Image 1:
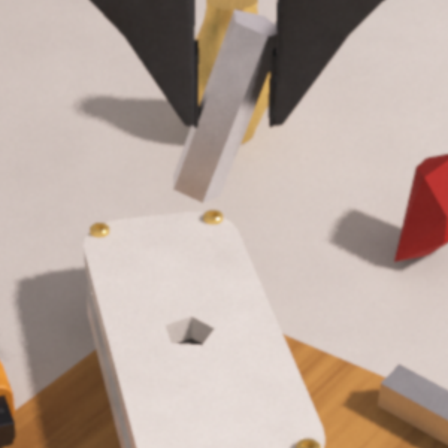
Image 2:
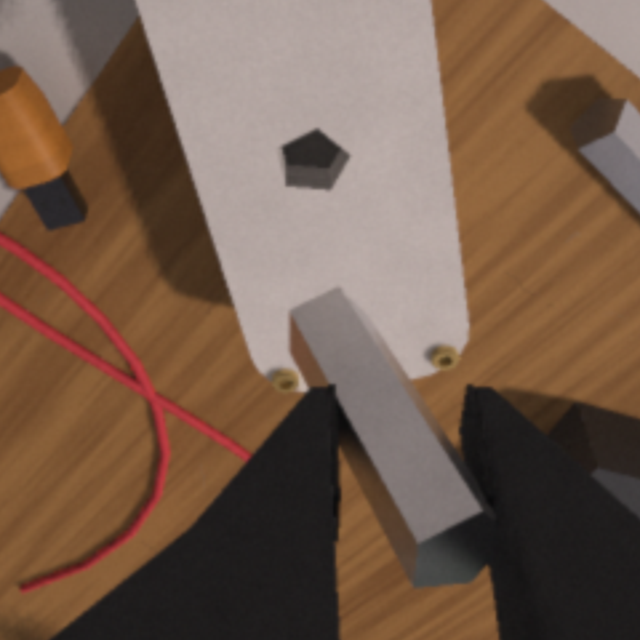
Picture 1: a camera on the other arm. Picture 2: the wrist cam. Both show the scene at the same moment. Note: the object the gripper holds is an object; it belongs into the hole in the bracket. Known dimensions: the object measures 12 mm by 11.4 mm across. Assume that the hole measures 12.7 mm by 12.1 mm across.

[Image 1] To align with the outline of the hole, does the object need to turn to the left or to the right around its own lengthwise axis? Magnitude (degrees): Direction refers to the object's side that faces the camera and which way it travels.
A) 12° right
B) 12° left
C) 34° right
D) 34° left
A
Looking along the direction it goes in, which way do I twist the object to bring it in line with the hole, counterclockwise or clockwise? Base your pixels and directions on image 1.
Twist it 12° counterclockwise.
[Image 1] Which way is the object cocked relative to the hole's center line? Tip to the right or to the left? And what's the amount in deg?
left, 19°
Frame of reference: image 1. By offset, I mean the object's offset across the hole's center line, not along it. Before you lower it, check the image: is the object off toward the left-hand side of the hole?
No
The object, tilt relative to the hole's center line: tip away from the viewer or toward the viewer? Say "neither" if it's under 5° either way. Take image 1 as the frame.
neither
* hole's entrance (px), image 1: (189, 331)
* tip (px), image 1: (194, 188)
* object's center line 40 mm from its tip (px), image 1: (256, 26)
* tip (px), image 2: (324, 323)
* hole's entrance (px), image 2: (312, 162)
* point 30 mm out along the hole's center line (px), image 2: (315, 275)
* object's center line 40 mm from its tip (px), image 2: (456, 547)
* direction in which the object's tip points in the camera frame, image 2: [-0.32, -0.57, 0.76]
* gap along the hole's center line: 41 mm
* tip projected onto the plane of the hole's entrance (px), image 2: (318, 160)
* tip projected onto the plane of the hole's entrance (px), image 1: (193, 330)
